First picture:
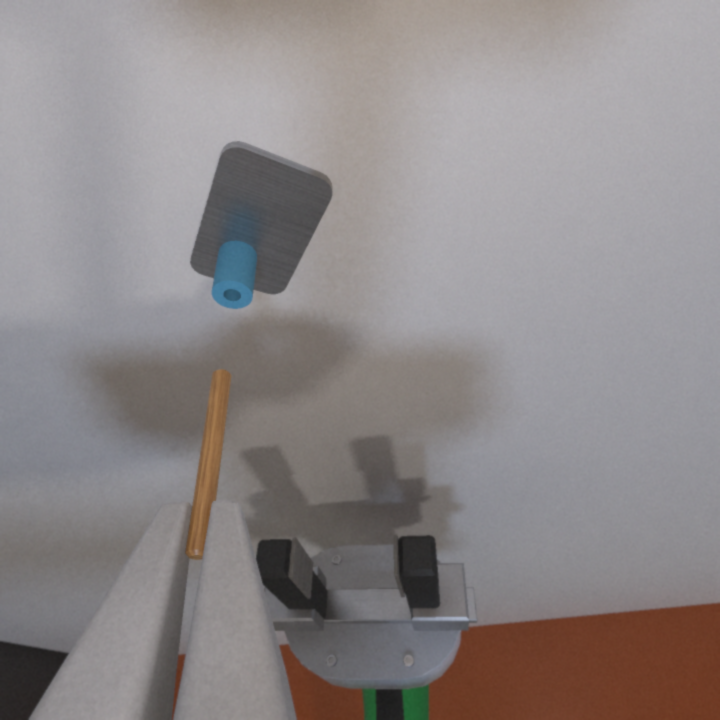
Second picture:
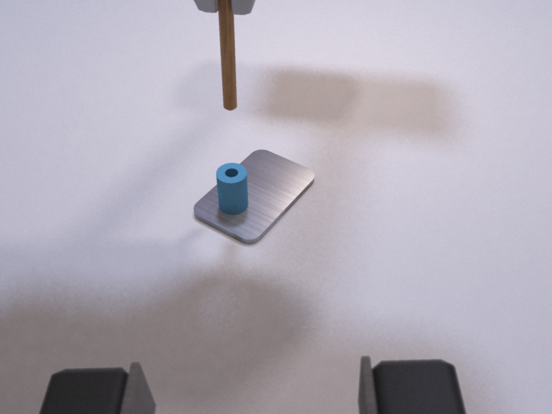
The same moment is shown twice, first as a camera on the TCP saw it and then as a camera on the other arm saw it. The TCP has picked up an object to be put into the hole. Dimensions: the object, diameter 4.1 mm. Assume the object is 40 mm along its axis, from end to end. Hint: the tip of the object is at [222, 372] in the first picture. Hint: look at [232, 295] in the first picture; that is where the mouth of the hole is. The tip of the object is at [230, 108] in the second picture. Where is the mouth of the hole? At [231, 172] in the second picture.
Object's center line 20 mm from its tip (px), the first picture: [210, 455]
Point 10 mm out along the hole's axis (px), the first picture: [227, 325]
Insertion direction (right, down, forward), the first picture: [-0.04, -0.81, 0.59]
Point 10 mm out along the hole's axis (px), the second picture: [229, 148]
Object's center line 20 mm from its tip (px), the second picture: [227, 46]
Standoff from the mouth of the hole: 24.5 mm
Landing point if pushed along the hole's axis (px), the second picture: [234, 170]
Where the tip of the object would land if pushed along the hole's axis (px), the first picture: [233, 291]

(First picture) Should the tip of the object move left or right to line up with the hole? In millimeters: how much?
0.2 mm left

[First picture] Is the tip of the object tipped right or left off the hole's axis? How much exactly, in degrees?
0°

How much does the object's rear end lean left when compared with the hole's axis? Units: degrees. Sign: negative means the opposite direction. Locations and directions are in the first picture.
0

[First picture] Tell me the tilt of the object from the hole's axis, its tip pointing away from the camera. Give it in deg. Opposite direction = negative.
1

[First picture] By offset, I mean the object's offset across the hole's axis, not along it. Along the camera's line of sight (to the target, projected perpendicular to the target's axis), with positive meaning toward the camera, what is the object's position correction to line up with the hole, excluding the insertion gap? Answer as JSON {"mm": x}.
{"mm": -1.4}

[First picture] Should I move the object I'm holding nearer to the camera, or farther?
I should move it farther.
